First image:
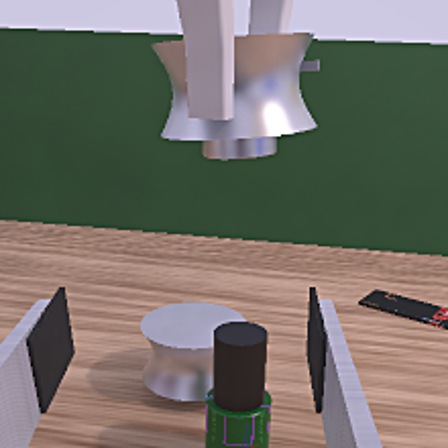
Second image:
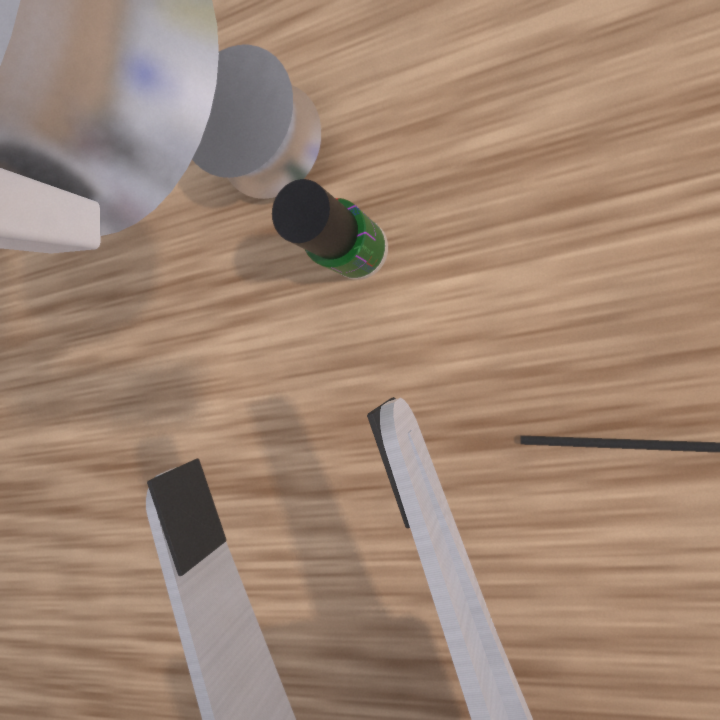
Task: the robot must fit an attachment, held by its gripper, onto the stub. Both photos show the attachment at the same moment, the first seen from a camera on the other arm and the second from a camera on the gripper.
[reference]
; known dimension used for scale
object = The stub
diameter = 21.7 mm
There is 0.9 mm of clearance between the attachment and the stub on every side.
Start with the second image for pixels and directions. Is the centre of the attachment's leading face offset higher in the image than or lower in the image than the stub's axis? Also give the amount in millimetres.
higher, 1.4 mm

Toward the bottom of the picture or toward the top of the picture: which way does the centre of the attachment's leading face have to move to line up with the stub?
down

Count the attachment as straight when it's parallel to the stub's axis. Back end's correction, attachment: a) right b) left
a

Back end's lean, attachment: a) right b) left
b
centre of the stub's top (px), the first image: (240, 333)
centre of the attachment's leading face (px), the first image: (240, 153)
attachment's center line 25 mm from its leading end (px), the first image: (235, 79)
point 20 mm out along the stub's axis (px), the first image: (242, 286)
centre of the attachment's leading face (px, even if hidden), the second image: (137, 107)
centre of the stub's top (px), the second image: (300, 211)
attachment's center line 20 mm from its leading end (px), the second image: (35, 50)
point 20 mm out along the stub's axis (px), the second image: (271, 192)
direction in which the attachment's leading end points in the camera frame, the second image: [0.40, -0.02, 0.91]
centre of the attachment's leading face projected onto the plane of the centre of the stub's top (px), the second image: (292, 207)
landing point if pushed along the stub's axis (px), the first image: (235, 330)

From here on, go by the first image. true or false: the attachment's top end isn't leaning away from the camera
false

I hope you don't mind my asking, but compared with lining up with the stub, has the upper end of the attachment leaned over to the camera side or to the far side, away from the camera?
Far side
